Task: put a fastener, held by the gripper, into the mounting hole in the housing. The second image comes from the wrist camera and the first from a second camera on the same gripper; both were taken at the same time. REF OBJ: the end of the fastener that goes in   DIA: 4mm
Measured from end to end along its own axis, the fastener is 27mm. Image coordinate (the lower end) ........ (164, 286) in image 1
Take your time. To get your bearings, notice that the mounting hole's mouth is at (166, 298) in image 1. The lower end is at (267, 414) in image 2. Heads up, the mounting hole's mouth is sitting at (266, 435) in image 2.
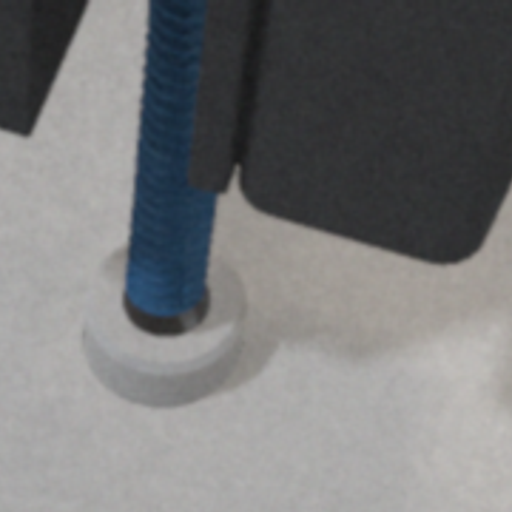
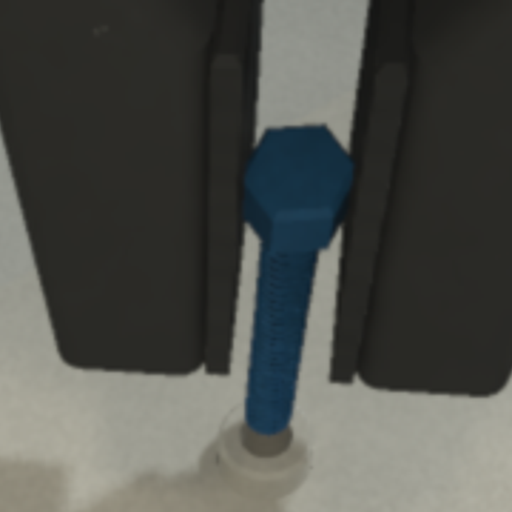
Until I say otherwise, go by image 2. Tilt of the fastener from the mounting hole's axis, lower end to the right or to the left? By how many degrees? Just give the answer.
Left, 1°
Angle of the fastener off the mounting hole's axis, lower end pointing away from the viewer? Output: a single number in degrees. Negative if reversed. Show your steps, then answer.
If it were straight, the fastener would be seen about 37° from end-on
It's seen about 30° from end-on
Its top leans 37 - 30 = 7° toward the viewer, so its lower end points away from the viewer
Final answer: 7
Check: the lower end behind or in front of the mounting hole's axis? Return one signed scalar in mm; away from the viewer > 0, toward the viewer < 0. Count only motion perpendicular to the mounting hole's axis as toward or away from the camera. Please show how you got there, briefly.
Image 2: lower end at (267, 414), mounting hole at (266, 435)
Image 1: lower end at (164, 286), mounting hole at (166, 298)
Let g be the gap along the axis, d the offset away from image 2's camera, and s the offset to the right in image 2
s ≈ 0.0 mm
In image 2 it looks 1.6 mm out along the axis: 0.6 g + 0.8 d = 1.6
In image 1 it looks 0.5 mm out along the axis: 0.59 g - 0.79 d + 0.19 s = 0.5
Solving: g = 1.8 mm, d = 0.7 mm
Final answer: 0.7
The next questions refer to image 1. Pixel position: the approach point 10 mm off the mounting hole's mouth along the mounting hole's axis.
(181, 158)
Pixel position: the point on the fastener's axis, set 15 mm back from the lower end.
(194, 21)
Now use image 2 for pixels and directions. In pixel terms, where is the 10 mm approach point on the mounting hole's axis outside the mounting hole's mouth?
(273, 349)
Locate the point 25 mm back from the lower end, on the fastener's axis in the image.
(296, 192)
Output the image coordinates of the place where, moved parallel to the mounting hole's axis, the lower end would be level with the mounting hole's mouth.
(266, 428)
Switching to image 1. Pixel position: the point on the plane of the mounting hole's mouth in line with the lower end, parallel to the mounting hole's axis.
(162, 309)
